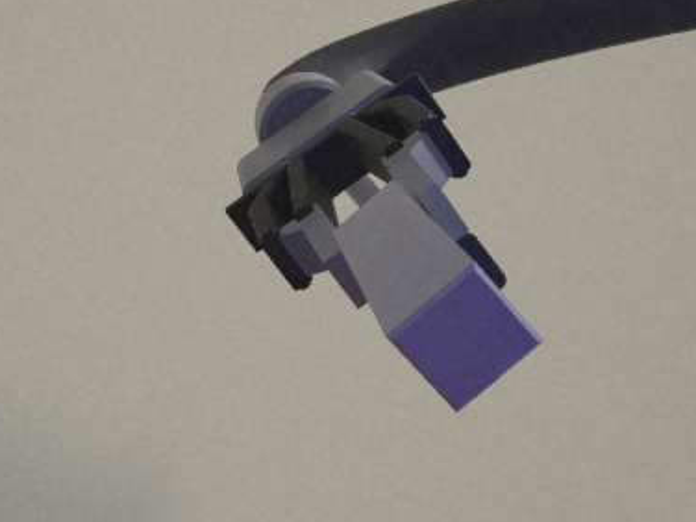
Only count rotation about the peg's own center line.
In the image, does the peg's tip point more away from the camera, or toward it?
Toward
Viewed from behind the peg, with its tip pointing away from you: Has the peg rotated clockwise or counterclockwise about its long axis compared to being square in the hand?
Clockwise
